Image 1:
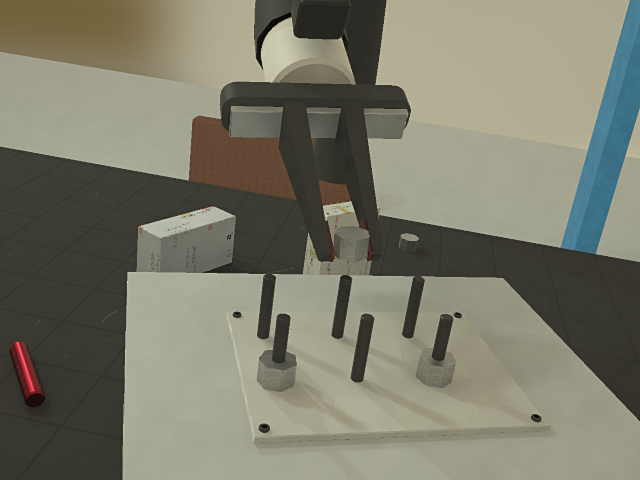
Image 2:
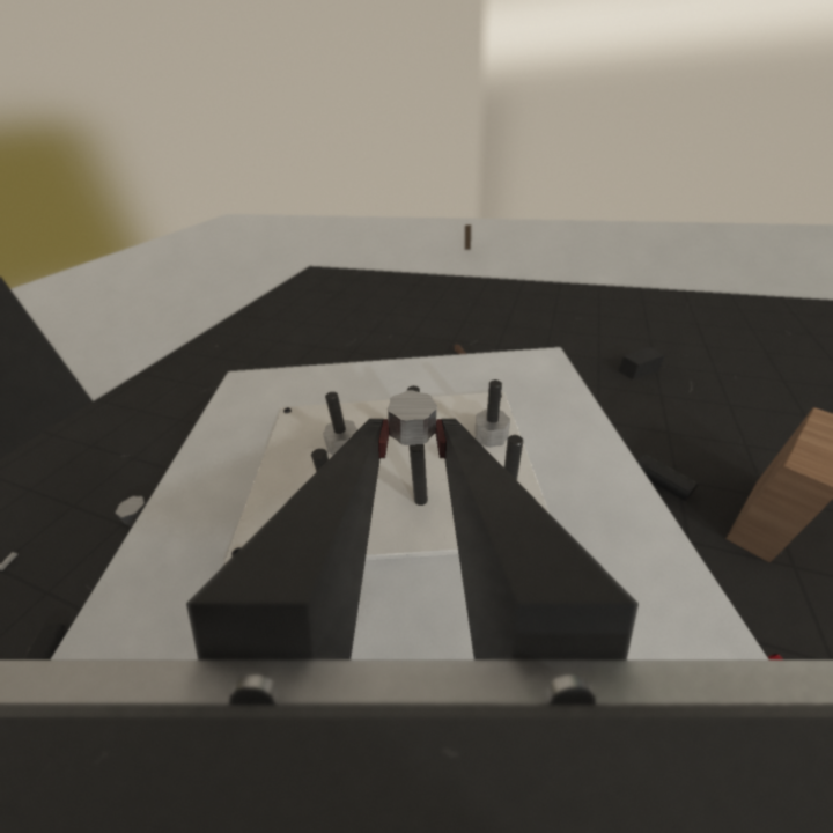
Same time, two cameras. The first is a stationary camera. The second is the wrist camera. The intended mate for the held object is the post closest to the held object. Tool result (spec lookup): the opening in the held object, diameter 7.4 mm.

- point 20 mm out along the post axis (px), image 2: [413, 410]
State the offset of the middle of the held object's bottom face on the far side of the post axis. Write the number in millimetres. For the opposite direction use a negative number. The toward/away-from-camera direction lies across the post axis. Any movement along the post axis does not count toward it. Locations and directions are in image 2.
-3.4
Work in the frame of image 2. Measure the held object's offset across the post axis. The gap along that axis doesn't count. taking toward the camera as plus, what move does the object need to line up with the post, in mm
-3.4 mm
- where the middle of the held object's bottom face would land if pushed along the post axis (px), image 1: [347, 274]
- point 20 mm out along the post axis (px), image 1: [351, 245]
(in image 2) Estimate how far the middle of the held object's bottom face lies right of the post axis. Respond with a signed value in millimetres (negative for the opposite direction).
-1.4
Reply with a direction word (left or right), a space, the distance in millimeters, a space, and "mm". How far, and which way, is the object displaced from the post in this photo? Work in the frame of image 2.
left 1.4 mm
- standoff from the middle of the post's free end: 12.6 mm
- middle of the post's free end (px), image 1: [346, 277]
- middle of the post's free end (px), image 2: [416, 445]
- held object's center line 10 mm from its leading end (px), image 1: [351, 238]
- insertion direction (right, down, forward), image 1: [-0.13, 0.91, 0.39]
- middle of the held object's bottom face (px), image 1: [350, 254]
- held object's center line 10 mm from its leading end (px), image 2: [412, 411]
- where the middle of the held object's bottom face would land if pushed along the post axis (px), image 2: [413, 451]
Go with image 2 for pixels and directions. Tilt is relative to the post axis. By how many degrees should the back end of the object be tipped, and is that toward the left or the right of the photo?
4°, toward the left.
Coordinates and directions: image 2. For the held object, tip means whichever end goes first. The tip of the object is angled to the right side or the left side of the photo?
It is angled to the left side.
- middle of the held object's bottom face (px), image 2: [412, 430]
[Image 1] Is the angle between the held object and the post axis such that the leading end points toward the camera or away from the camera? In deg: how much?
1° away
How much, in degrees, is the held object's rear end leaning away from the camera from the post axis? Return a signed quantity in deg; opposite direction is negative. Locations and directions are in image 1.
-1
